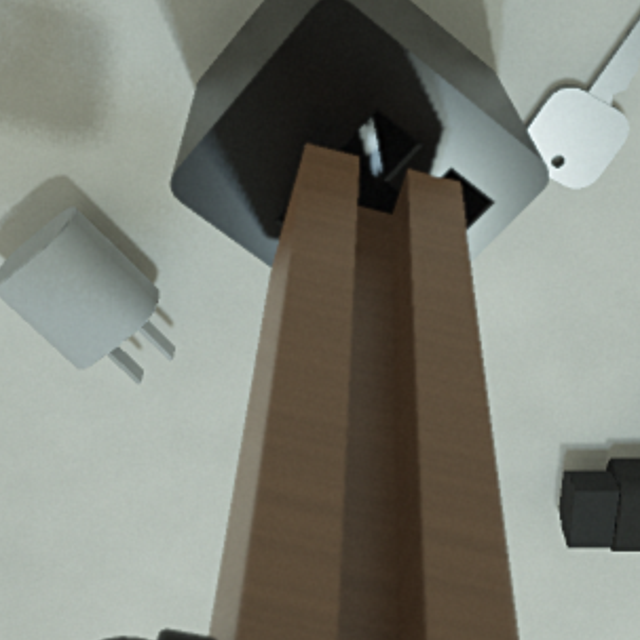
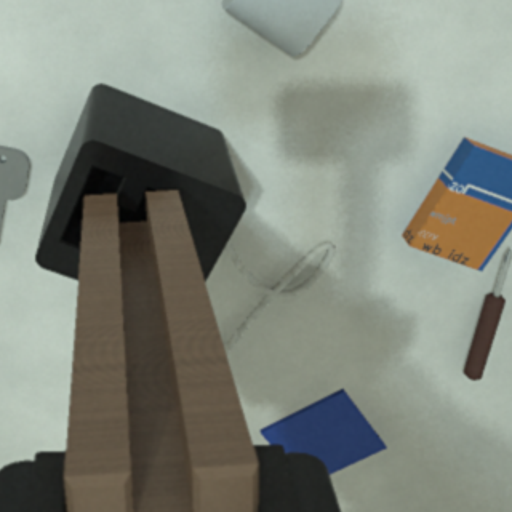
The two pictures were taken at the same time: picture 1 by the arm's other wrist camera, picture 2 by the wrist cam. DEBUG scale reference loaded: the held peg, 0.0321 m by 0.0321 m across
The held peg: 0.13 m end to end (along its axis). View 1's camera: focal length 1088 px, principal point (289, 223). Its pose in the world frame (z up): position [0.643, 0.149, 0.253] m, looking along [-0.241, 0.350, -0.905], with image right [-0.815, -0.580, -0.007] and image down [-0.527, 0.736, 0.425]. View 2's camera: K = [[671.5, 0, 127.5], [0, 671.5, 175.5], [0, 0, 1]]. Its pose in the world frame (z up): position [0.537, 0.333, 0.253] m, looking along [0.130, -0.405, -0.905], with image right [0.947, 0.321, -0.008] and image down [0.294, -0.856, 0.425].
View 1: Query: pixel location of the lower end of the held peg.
(362, 226)
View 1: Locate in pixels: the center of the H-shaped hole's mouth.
(384, 211)
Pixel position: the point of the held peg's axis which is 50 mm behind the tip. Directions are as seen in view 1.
(357, 373)
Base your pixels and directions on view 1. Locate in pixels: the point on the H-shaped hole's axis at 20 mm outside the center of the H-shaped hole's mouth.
(391, 253)
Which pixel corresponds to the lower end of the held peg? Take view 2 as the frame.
(133, 234)
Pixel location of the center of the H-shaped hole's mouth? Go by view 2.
(118, 220)
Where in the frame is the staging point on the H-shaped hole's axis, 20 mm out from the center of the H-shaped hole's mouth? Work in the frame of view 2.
(117, 249)
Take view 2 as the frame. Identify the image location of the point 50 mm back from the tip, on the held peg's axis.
(140, 307)
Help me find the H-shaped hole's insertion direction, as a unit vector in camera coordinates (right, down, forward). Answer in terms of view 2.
[0.01, -0.43, 0.91]
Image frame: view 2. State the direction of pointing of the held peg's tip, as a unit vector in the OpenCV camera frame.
[-0.03, -0.33, 0.94]
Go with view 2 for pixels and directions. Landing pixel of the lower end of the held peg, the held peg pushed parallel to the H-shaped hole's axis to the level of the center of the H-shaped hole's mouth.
(133, 220)
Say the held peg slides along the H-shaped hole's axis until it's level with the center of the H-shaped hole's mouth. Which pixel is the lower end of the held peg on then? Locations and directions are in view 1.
(359, 206)
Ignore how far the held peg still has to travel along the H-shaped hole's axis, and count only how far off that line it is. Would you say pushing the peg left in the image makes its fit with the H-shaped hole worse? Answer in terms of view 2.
No
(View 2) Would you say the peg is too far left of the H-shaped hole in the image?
No
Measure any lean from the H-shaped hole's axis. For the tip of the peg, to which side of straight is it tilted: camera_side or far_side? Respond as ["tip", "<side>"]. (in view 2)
["tip", "far_side"]
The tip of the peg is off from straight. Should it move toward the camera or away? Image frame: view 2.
toward
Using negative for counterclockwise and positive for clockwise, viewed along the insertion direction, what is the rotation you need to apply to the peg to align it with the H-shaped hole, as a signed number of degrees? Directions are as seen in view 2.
+25.4°
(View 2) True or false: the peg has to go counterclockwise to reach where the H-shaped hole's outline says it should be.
False.
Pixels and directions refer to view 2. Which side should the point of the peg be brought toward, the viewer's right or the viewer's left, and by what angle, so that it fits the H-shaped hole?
The viewer's right, 2.3°
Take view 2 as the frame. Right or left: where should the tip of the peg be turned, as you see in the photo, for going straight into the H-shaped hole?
right
